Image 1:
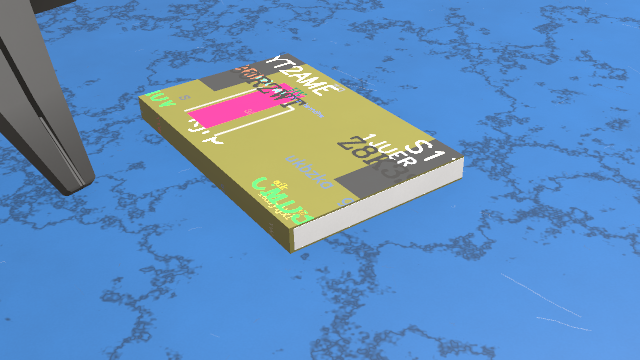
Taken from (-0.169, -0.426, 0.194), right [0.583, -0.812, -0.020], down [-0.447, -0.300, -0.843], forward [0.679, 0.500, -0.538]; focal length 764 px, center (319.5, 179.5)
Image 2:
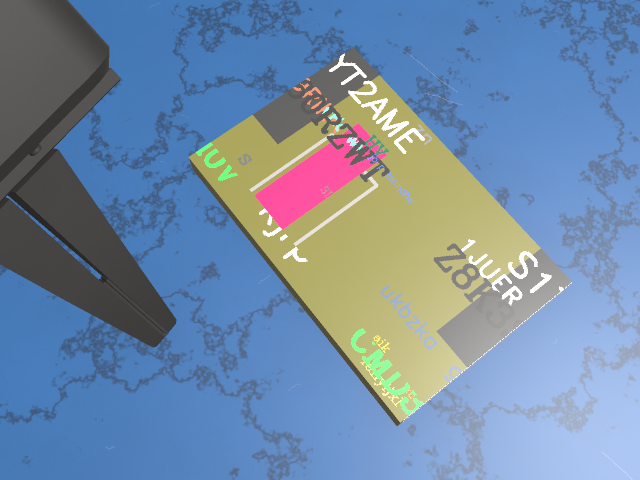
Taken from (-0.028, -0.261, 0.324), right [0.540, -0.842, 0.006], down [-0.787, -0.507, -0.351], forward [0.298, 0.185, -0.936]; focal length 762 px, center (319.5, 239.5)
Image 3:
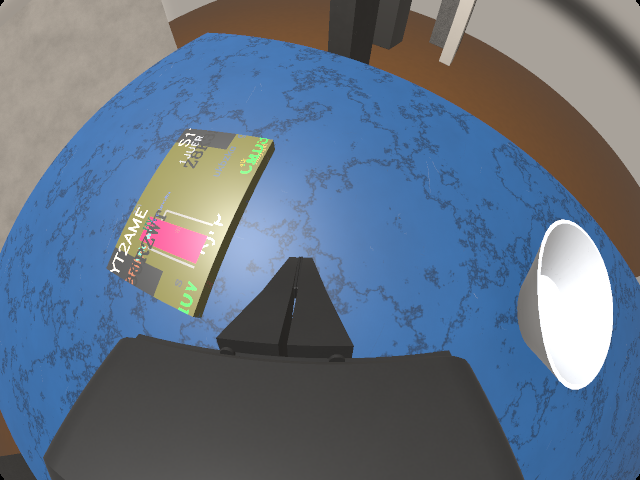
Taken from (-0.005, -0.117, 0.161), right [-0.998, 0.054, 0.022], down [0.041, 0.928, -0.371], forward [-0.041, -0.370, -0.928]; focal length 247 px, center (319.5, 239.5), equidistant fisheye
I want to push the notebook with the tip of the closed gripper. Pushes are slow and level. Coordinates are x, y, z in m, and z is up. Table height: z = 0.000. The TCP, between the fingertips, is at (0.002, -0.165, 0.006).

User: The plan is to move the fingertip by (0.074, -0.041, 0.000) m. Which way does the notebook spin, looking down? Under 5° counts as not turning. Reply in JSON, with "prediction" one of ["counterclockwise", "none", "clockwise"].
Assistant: {"prediction": "none"}

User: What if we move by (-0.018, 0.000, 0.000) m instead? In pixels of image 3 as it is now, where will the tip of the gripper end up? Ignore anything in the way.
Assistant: (328, 260)

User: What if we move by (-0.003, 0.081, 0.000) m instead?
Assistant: (311, 386)

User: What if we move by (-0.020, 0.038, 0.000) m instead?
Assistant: (334, 317)

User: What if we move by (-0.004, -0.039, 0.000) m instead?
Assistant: (305, 208)

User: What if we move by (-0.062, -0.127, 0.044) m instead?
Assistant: (374, 87)
